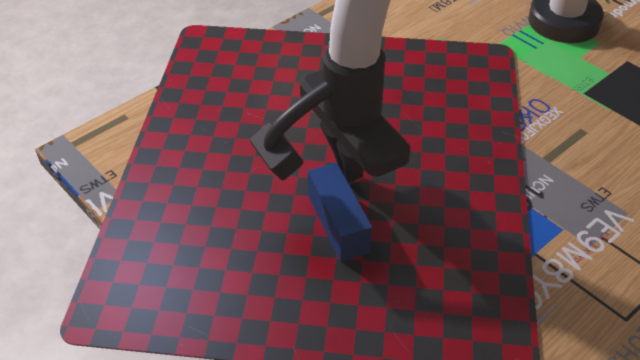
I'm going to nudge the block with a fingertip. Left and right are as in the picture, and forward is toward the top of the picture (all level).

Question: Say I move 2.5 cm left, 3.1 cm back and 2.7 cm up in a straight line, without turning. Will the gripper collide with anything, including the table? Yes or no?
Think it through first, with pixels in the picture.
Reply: Path of the gripper's tip: (350, 175) to (326, 179)
Height above the table: 0.9 cm to 3.5 cm
After 0.9 cm, a finger hits the block at (338, 166).
Answer: Yes
